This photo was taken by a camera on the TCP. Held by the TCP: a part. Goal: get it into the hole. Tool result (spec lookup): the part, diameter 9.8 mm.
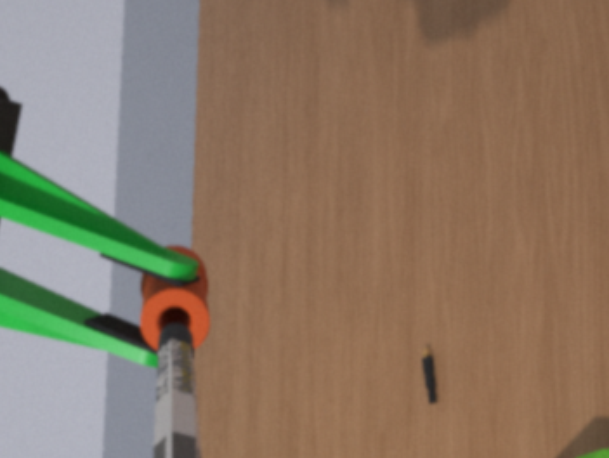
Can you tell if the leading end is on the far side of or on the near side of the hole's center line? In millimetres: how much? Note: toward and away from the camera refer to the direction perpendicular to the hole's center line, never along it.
Near side, 3.1 mm
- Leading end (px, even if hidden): [175, 338]
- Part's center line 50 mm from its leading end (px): [177, 411]
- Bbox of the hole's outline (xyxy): [159, 307, 191, 338]
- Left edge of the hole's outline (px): [158, 323]
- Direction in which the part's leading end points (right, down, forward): [0.02, -0.33, 0.94]
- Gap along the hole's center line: 25.1 mm
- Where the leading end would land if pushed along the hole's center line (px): [175, 313]
